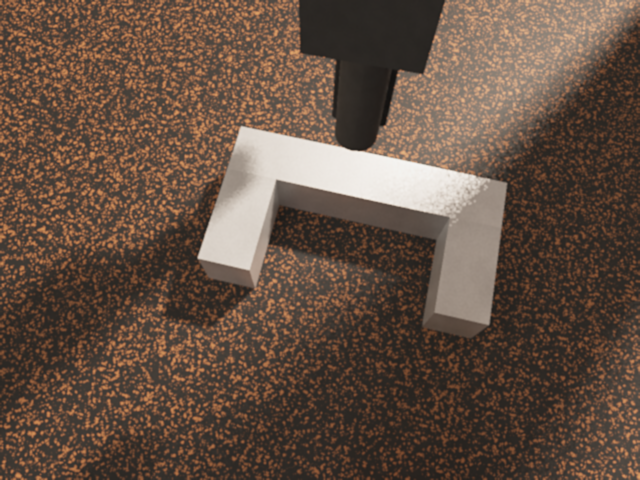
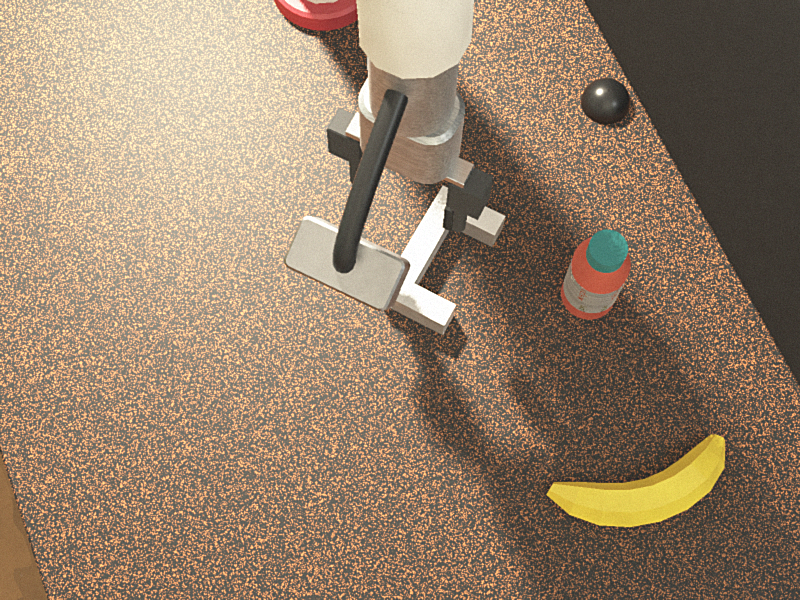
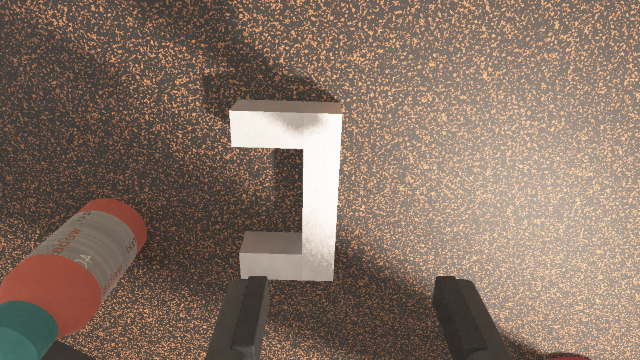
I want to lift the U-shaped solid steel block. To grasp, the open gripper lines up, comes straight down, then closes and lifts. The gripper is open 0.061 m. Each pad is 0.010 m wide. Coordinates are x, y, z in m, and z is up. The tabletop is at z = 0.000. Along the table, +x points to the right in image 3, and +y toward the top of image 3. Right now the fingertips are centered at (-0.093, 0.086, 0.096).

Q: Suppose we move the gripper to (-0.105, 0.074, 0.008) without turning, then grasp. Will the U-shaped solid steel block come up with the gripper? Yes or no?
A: Yes

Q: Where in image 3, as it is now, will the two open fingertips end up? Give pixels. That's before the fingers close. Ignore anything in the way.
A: (268, 203) and (372, 203)

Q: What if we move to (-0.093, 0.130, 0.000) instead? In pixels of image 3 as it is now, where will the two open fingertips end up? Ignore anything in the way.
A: (286, 106) and (398, 105)

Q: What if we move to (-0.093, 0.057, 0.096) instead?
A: (272, 344) and (424, 344)

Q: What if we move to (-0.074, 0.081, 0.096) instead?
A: (320, 298) and (484, 298)

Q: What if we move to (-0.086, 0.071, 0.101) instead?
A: (288, 328) and (451, 328)
